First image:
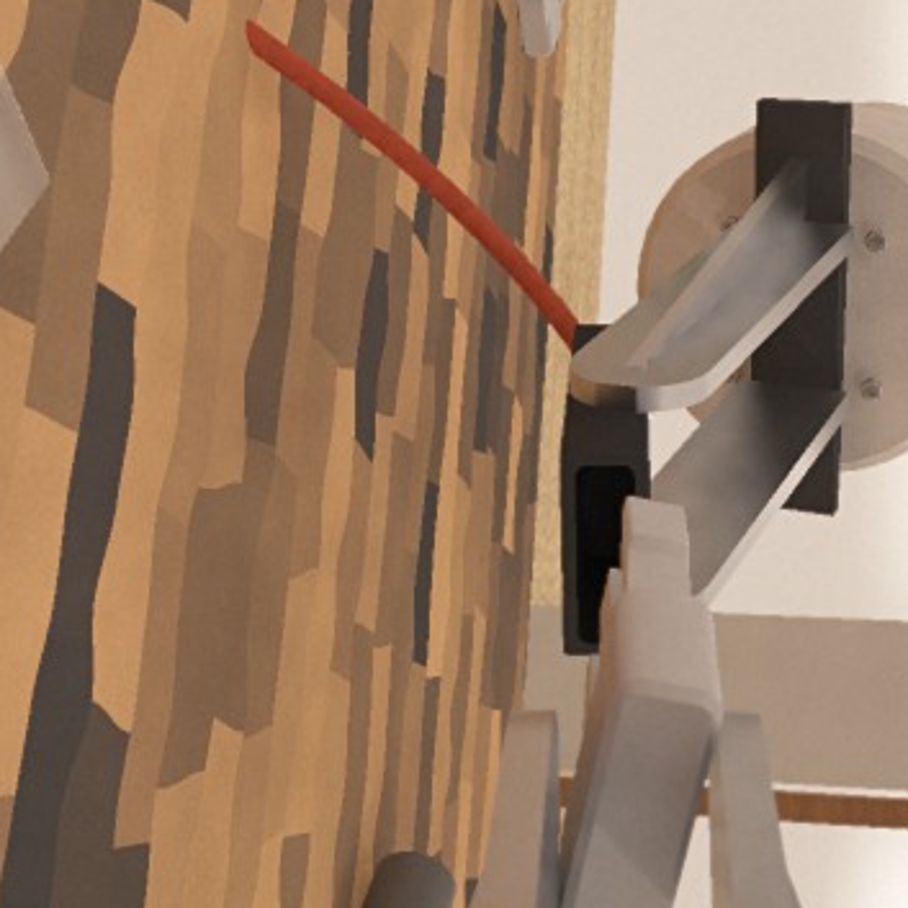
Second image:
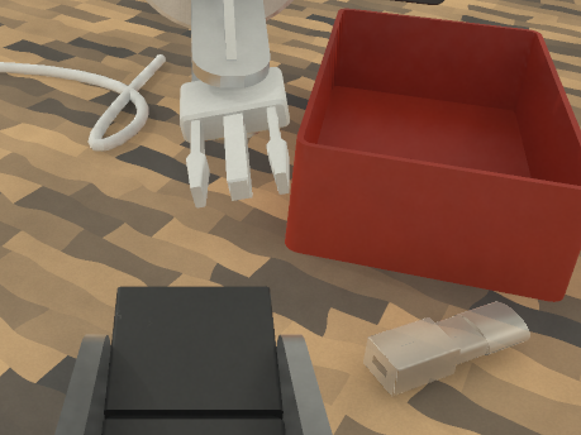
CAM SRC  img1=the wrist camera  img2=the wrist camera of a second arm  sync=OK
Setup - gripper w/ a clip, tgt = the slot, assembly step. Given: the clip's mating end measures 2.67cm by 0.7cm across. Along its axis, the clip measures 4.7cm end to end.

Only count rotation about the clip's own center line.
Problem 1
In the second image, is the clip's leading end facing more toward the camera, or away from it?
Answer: toward
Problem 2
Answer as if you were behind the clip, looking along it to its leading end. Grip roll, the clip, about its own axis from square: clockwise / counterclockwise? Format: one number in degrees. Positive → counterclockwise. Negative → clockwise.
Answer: -12
